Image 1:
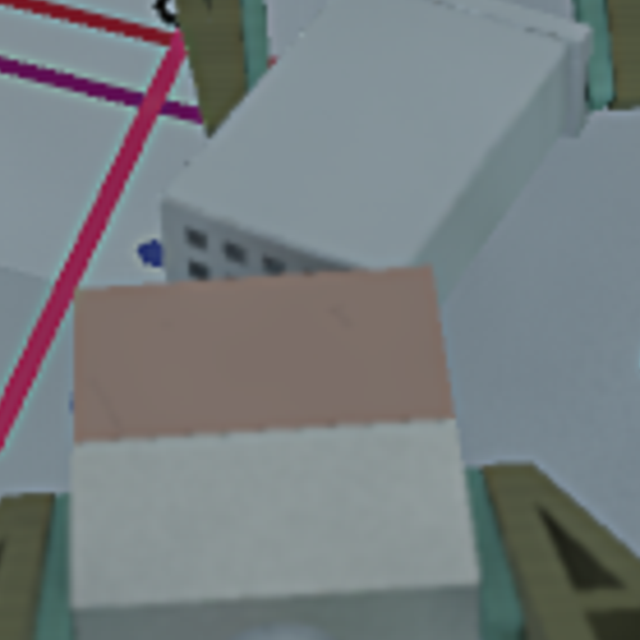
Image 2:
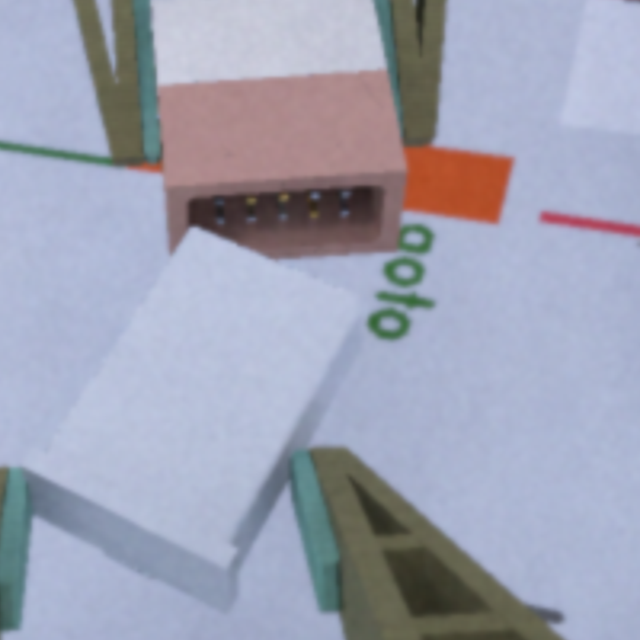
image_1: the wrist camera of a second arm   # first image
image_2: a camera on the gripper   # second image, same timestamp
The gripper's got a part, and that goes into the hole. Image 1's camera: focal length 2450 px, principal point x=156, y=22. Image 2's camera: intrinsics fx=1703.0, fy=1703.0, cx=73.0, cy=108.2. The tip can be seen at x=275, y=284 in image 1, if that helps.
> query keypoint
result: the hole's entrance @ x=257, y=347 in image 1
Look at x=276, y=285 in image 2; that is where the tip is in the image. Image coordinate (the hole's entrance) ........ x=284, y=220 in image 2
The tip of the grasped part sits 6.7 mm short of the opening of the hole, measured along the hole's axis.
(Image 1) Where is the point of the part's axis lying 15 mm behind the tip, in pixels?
x=379, y=150
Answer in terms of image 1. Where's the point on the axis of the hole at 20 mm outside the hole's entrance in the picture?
x=243, y=138
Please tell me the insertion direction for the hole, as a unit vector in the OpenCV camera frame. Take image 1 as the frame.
[0.02, 0.63, -0.78]
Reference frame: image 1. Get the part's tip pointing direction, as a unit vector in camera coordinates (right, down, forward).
[-0.52, 0.56, -0.65]
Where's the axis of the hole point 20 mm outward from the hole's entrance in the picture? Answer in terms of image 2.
x=310, y=402
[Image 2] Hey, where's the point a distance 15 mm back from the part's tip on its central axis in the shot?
x=201, y=410
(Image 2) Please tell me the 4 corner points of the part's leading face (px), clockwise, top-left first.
x=190, y=222, x=368, y=298, x=363, y=348, x=192, y=274
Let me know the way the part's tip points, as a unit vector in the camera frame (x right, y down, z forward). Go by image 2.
[0.51, -0.69, 0.52]
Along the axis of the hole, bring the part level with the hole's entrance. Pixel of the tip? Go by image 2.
x=269, y=228
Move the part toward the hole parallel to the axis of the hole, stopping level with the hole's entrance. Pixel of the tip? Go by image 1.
x=281, y=358
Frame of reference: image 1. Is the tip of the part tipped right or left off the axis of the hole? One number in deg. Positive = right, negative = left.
-32
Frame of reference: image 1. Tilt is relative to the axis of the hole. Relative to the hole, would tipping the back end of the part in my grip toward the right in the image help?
No
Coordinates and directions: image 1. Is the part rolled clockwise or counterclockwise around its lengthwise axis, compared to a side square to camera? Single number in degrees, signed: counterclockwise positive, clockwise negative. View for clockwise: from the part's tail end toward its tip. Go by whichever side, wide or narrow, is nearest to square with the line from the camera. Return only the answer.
-28
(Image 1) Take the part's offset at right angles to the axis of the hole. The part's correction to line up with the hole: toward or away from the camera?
Toward
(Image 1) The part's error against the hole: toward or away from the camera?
Away
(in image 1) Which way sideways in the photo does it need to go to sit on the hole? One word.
left
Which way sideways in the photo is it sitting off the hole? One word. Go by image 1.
right
